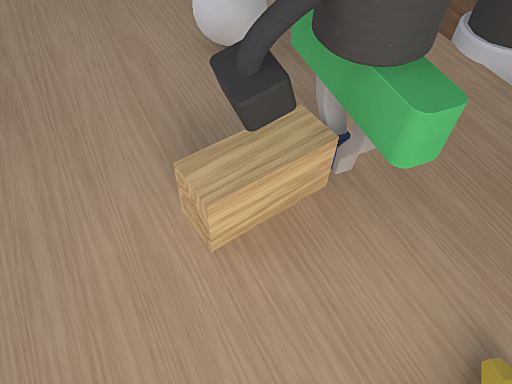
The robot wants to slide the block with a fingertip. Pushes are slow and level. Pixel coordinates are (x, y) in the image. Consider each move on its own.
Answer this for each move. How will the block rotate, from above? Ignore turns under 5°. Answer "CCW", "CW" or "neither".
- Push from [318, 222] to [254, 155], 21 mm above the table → CCW
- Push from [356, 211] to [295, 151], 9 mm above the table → CCW
